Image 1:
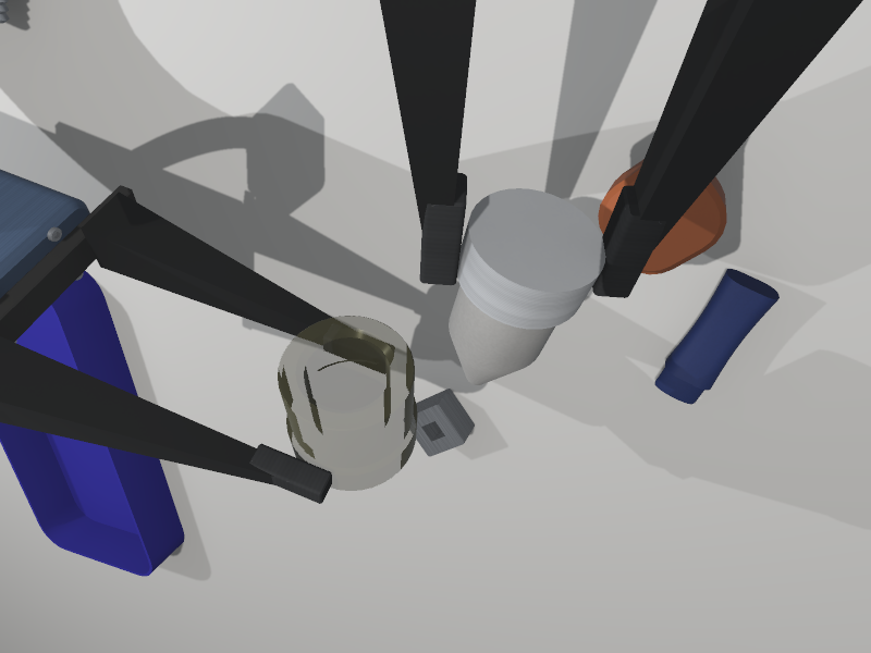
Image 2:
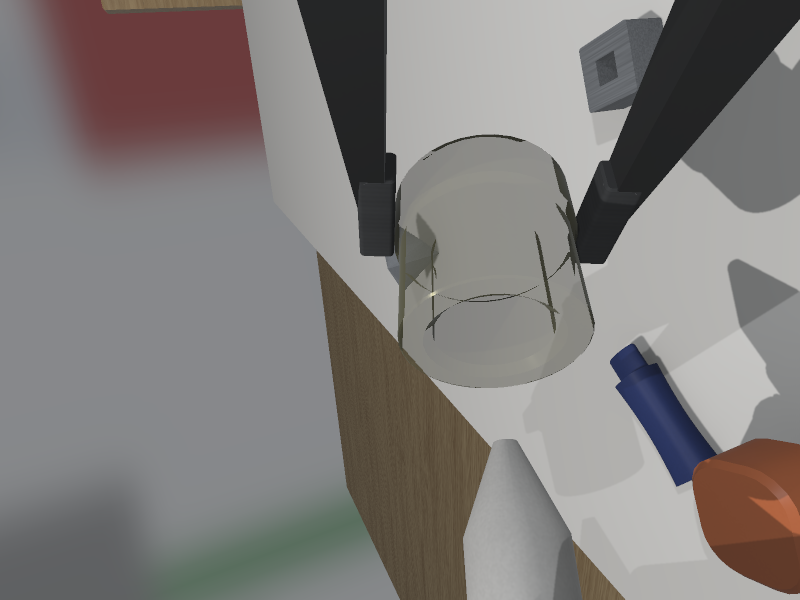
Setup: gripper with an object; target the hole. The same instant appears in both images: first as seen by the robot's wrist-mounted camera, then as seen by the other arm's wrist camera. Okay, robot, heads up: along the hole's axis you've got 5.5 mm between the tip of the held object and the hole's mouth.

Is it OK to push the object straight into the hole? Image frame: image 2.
Not yet. Tilt the object's back end 7° nearer to the camera, pivoting on its leading end. Move the object 36.8 mm nearer to the camera. Then guide it straight in.
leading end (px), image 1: (476, 375)
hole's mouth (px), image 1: (346, 368)
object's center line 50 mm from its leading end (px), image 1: (530, 252)
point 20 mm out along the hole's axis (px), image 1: (341, 327)
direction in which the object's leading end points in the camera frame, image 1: [-0.17, 0.58, 0.80]
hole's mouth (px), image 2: (494, 340)
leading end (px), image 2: (505, 442)
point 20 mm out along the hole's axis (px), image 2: (504, 432)
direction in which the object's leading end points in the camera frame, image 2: [-0.01, -0.85, 0.53]
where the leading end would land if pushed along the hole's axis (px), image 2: (503, 422)
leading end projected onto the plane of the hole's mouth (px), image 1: (474, 386)
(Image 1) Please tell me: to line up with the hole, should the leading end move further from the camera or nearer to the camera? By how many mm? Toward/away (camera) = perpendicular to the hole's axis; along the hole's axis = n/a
further, 4.4 mm
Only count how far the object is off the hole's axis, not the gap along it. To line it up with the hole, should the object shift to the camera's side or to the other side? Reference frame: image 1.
the other side
